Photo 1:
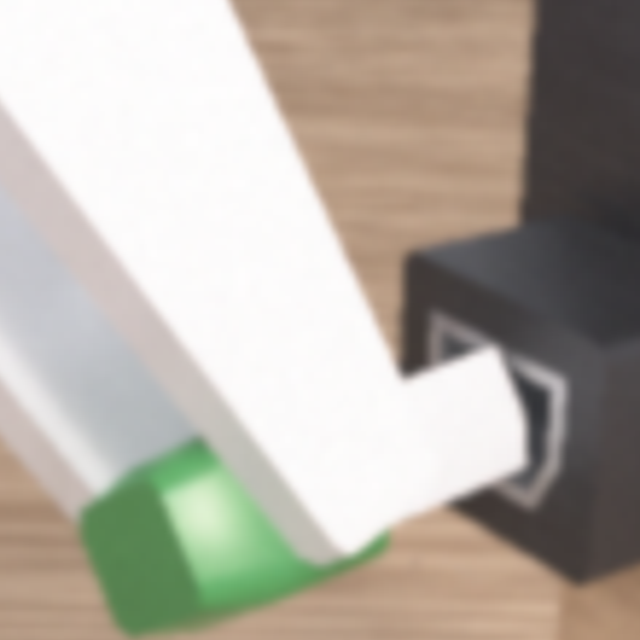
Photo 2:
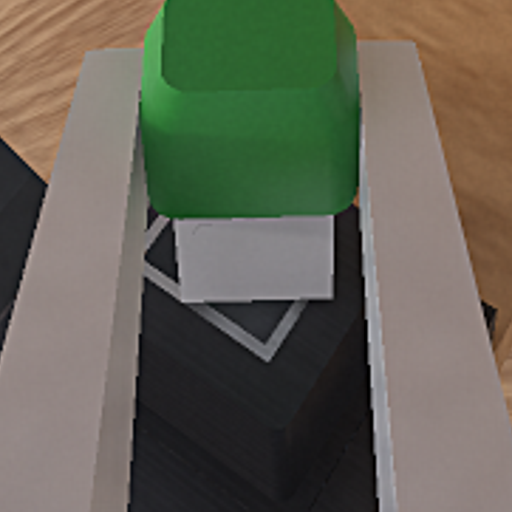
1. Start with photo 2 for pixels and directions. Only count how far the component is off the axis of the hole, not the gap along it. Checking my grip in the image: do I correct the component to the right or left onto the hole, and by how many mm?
Left, 2 mm
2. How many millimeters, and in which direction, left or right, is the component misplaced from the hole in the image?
2 mm, right
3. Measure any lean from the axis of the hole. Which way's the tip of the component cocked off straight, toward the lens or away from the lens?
Toward
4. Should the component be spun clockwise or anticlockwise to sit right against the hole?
clockwise
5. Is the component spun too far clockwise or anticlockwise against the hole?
anticlockwise
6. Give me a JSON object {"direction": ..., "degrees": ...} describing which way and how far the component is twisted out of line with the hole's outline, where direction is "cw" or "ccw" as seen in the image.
{"direction": "ccw", "degrees": 35}
